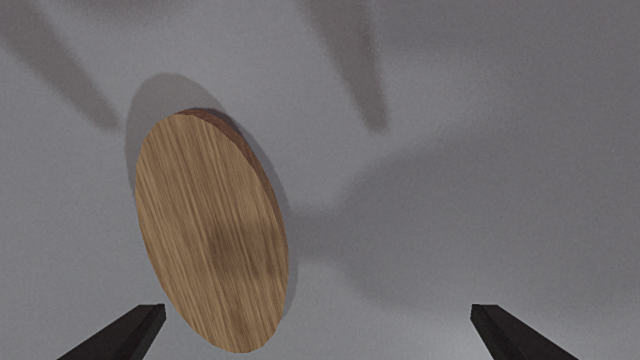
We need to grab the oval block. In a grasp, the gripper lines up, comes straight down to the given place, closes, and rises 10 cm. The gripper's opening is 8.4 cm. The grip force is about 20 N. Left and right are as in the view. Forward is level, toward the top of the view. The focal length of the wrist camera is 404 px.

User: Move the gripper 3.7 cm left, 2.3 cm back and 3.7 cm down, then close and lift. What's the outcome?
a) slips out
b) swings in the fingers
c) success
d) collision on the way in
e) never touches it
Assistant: c

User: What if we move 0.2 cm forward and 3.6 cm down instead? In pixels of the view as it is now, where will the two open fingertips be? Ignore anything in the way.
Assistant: [201, 245] and [435, 246]

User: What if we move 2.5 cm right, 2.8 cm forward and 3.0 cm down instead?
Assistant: [265, 183] and [521, 183]

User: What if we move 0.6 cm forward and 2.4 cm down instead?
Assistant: [190, 250] and [446, 250]
